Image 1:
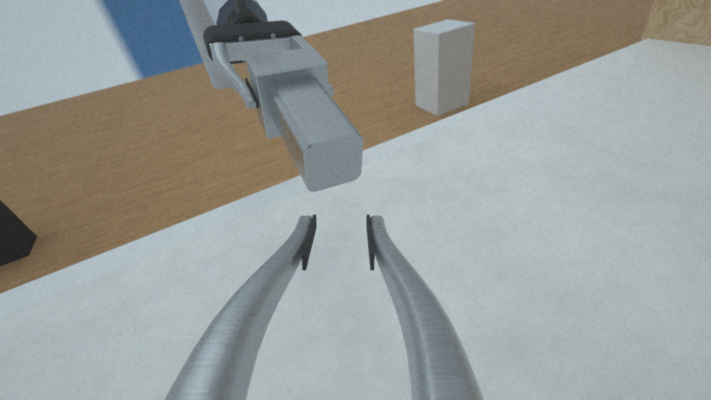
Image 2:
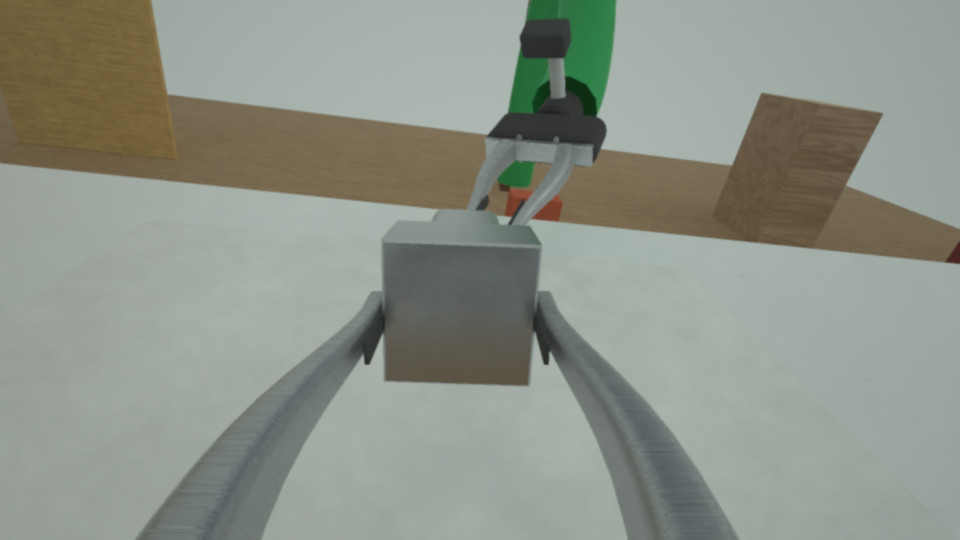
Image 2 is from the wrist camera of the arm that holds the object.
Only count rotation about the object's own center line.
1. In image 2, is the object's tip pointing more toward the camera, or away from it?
Away
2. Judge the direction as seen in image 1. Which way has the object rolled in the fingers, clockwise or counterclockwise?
Counterclockwise
